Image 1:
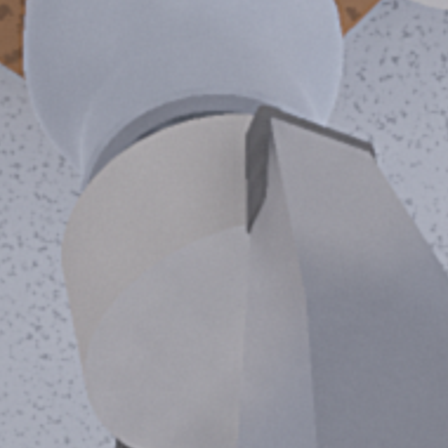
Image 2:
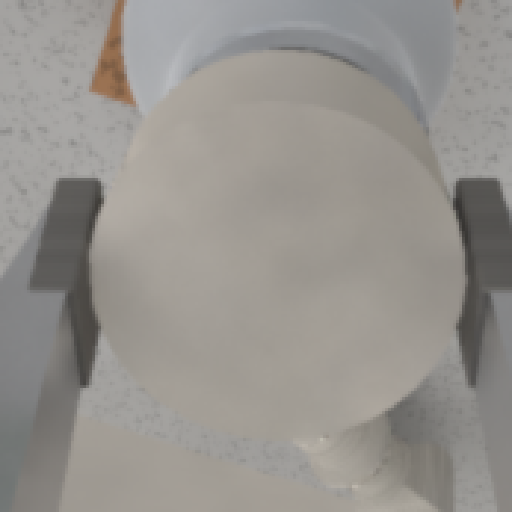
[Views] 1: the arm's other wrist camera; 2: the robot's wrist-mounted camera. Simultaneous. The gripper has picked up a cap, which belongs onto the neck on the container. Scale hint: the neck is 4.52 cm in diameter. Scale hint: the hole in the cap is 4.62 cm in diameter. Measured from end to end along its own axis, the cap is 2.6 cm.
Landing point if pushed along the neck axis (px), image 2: [281, 162]
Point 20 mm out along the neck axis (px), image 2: [294, 213]
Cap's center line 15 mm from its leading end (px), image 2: [278, 247]
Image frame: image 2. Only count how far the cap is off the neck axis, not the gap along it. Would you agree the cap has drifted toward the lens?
No
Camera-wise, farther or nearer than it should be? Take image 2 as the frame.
Farther
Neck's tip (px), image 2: [292, 152]
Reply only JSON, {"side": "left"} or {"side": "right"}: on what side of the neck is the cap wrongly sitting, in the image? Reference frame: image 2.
{"side": "left"}
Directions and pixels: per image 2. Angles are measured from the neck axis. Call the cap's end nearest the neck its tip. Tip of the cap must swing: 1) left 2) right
1
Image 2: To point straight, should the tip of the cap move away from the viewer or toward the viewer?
toward
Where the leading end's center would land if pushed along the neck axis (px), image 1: [203, 189]
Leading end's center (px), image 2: [281, 206]
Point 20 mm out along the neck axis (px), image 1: [223, 273]
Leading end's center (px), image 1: [212, 241]
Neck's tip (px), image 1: [209, 200]
